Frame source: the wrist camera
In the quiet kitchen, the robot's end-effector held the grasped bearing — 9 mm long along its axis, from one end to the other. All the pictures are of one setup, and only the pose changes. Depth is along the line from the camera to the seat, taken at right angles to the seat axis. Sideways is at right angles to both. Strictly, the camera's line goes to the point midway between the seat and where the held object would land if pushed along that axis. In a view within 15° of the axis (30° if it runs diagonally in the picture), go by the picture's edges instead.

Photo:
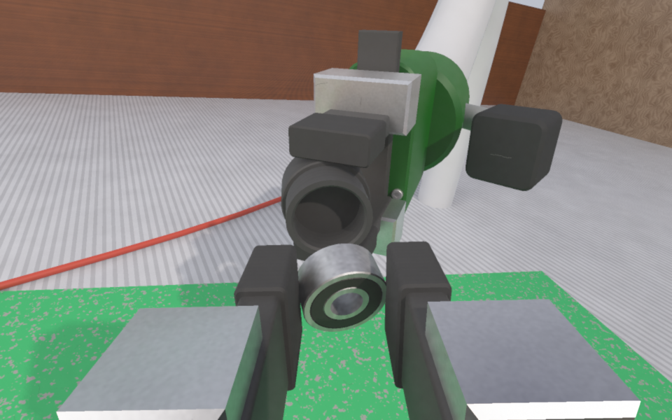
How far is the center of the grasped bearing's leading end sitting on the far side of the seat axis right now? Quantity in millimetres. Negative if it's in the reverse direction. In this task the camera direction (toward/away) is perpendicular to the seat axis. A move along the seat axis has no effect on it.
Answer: 4.7
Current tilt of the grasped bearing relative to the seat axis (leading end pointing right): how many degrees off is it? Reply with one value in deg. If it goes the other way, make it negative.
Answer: -7.1
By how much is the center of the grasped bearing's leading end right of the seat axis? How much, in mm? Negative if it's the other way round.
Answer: -1.0
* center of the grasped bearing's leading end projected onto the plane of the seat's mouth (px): [329, 234]
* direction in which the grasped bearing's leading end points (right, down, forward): [-0.26, -0.59, 0.77]

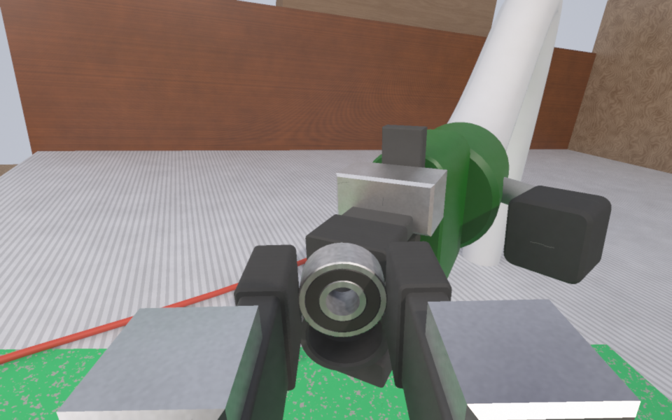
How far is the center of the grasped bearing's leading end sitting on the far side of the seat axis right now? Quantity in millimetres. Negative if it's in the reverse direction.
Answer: -18.4
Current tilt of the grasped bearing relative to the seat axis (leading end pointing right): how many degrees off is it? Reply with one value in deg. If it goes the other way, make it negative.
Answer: 0.0
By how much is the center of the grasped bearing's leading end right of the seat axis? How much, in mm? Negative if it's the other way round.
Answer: -0.5
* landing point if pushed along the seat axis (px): [342, 277]
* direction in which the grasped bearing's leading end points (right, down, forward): [0.00, -0.37, 0.93]

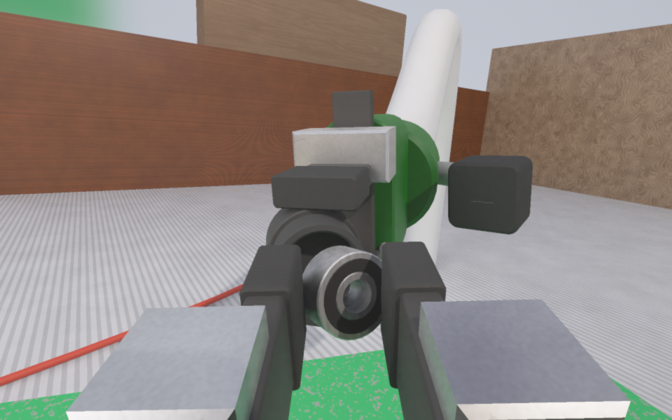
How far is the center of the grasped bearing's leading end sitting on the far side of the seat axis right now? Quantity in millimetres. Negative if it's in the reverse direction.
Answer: 2.2
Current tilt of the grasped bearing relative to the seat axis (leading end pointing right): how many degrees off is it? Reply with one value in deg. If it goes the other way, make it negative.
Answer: -20.7
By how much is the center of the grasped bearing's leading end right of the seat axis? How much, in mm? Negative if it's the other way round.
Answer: 2.1
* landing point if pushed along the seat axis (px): [331, 273]
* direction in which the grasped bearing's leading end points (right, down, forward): [-0.49, -0.06, 0.87]

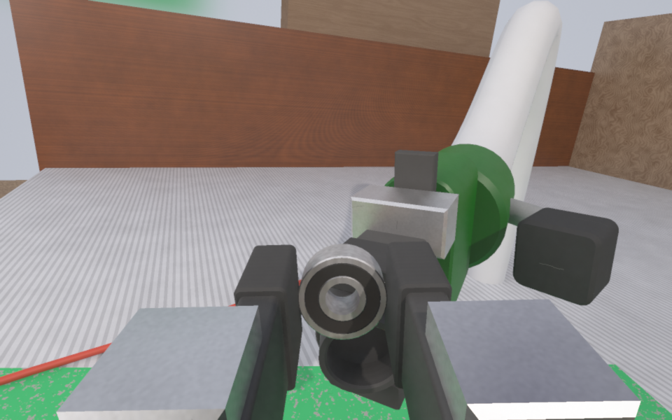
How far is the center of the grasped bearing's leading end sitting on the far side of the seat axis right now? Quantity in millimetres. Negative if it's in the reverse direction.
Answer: -24.9
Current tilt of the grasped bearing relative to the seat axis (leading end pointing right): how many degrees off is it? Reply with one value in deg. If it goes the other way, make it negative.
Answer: 0.2
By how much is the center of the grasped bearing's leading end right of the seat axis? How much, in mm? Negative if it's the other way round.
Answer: -4.3
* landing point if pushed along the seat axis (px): [342, 279]
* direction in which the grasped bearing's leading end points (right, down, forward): [0.02, -0.21, 0.98]

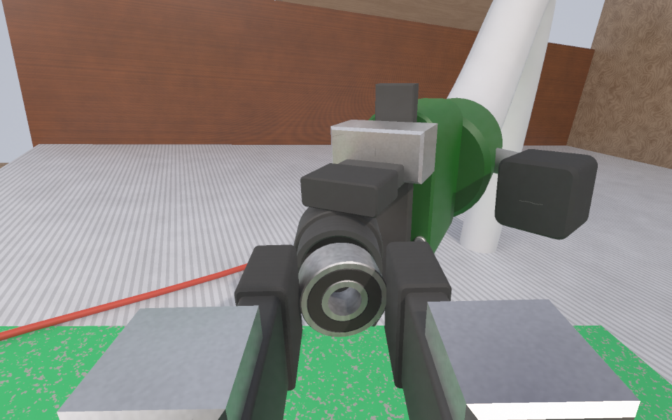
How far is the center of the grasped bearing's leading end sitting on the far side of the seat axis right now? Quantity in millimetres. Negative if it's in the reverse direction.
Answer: -4.4
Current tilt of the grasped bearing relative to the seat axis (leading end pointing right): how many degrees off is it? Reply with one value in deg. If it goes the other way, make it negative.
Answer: -8.9
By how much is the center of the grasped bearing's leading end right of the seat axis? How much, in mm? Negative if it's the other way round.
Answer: -0.1
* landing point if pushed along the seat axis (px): [338, 256]
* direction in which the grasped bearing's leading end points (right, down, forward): [-0.15, -0.37, 0.92]

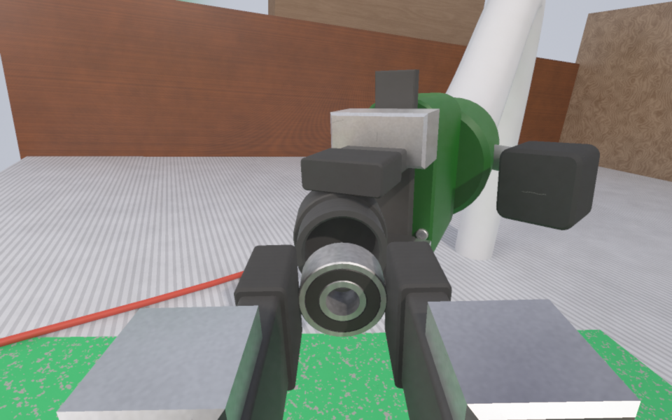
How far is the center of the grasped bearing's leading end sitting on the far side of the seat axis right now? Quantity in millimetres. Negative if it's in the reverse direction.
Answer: 2.6
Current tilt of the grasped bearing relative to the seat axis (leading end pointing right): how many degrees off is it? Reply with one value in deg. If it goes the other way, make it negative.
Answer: 1.5
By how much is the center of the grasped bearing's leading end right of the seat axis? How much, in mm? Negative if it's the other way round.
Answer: -0.4
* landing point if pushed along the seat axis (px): [341, 263]
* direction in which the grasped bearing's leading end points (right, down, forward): [0.00, -0.37, 0.93]

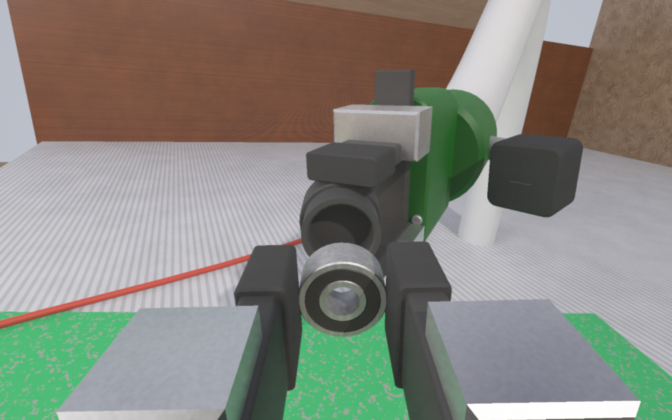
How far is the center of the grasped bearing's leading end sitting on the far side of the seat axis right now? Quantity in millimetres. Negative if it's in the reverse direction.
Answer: 0.0
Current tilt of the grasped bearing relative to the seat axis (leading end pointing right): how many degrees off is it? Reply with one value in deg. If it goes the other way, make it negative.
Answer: 0.0
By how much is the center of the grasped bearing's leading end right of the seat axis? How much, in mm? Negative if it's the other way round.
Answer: 0.0
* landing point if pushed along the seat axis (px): [341, 236]
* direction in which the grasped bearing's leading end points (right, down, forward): [0.00, -0.37, 0.93]

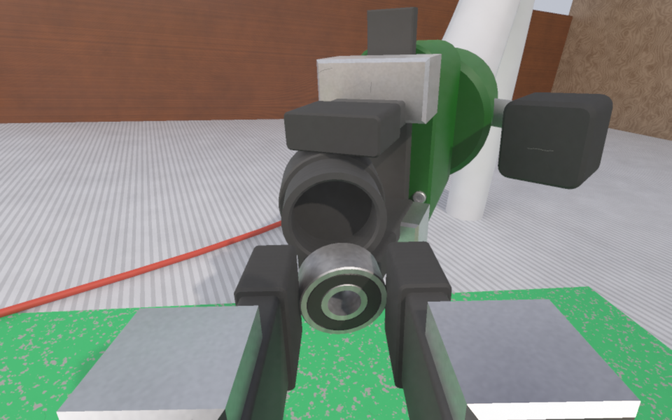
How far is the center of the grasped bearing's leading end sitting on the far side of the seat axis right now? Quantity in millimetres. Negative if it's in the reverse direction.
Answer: 14.2
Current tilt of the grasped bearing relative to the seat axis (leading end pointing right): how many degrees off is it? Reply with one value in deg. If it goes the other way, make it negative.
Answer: -4.2
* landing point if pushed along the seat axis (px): [338, 272]
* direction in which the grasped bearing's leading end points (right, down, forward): [-0.14, -0.49, 0.86]
